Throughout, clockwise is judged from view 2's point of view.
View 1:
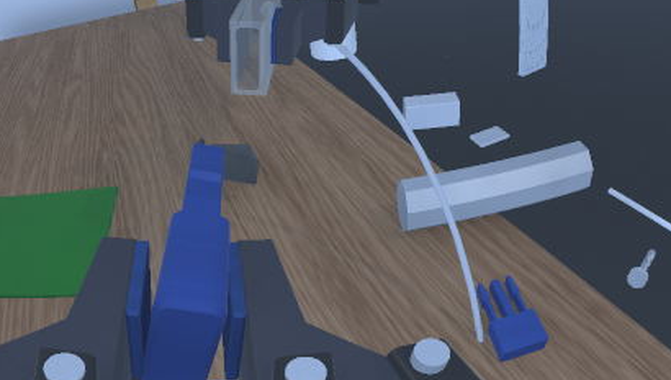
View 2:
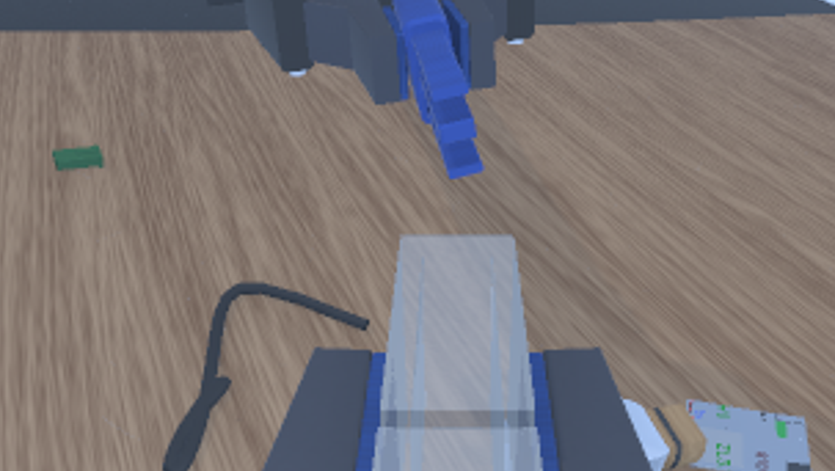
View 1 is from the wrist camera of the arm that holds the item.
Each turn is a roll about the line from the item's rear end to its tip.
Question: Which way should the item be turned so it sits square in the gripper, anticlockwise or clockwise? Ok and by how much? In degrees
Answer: Clockwise, 7°

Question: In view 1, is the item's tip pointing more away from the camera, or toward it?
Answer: Away
